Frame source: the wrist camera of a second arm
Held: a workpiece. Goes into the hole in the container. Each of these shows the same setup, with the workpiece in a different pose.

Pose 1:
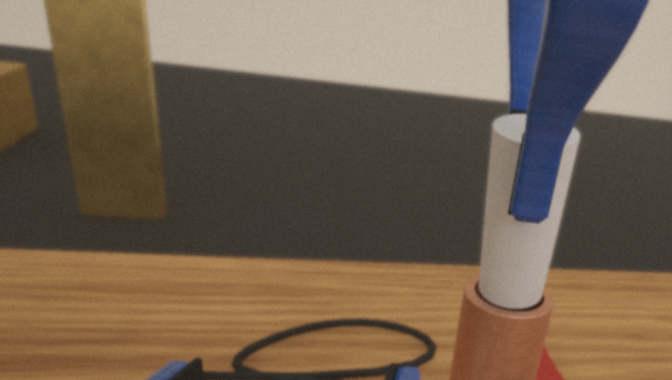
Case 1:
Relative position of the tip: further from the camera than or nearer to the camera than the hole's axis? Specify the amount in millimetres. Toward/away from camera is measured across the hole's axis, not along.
0 mm
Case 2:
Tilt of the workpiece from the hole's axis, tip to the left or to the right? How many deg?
right, 2 degrees
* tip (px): [510, 288]

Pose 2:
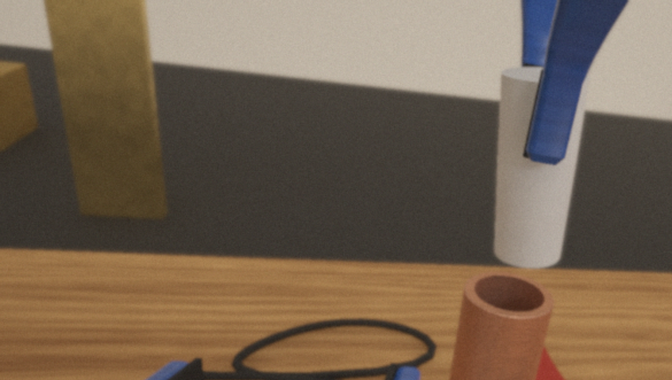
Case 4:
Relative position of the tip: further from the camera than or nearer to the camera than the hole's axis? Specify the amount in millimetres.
further, 1 mm
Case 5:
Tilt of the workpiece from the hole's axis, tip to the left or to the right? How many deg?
right, 6 degrees
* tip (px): [527, 252]

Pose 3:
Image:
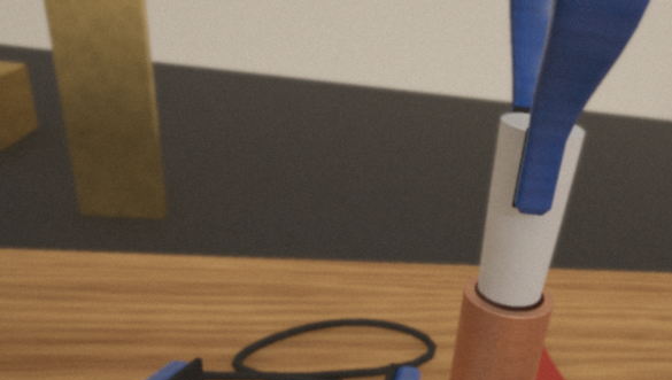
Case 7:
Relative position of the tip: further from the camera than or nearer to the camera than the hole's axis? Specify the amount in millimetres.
0 mm
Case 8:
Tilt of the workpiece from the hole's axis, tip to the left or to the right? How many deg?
0 degrees
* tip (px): [509, 289]

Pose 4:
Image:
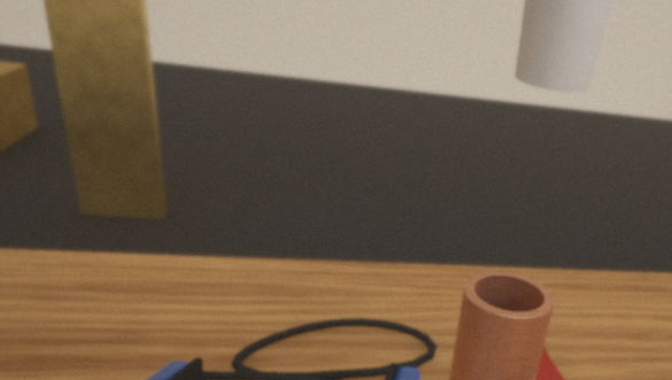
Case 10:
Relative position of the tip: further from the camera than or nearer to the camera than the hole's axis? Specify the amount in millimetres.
further, 2 mm
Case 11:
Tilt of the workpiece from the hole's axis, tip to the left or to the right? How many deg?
0 degrees
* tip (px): [551, 81]

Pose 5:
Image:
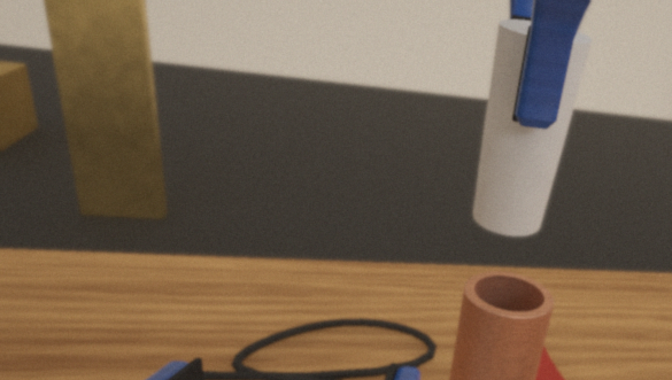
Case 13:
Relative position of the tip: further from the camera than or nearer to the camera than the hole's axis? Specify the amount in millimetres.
nearer, 2 mm
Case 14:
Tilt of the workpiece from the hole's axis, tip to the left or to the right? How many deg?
left, 1 degree
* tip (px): [506, 219]

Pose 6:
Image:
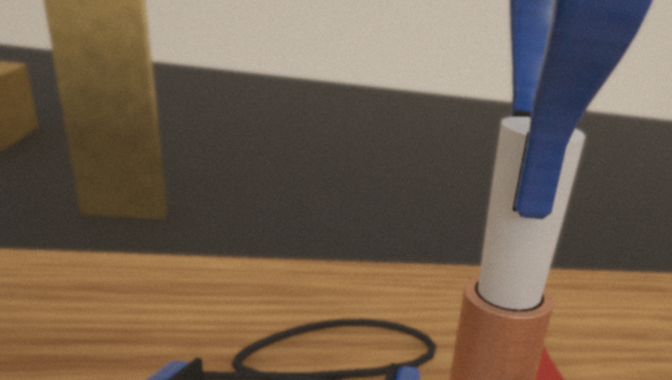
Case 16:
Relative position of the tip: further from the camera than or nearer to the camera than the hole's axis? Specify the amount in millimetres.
0 mm
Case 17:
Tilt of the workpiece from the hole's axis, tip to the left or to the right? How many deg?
0 degrees
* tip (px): [509, 292]

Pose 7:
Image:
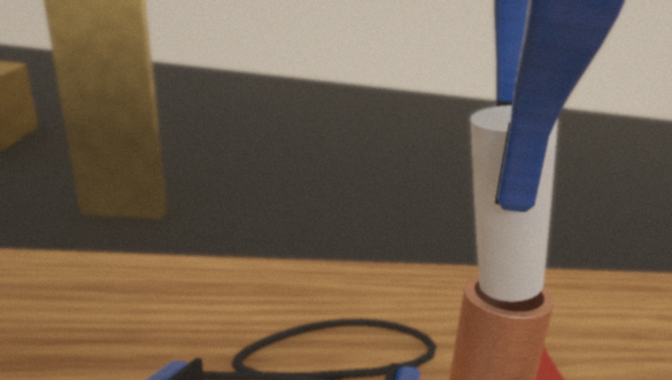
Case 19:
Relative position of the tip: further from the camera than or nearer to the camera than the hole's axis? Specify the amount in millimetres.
0 mm
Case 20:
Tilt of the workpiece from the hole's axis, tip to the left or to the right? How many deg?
right, 9 degrees
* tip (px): [511, 283]
